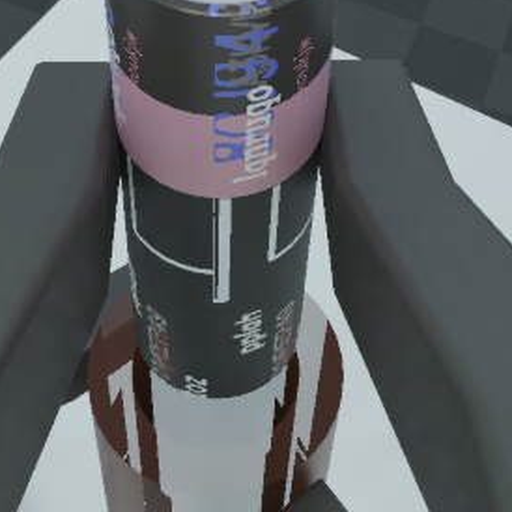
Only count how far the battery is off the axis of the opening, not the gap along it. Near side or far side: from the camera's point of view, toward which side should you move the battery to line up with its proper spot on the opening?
Far side
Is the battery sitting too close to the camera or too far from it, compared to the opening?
Too close
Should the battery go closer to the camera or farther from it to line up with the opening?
Farther
